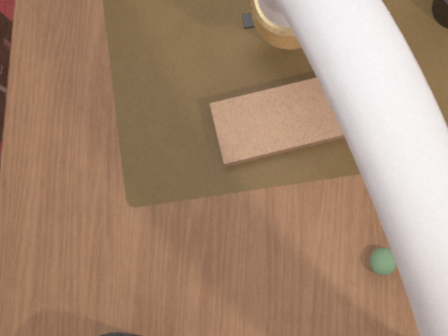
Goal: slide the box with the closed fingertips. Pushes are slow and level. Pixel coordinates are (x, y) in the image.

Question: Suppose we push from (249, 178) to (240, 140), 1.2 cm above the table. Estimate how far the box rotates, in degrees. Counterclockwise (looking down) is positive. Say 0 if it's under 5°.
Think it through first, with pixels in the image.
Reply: In the image, it goes mostly up.
The center of mass is at (279, 120).
The push's line passes left of the center of mass.
Pushing up, left of the center of mass, turns it clockwise.
Answer: -17
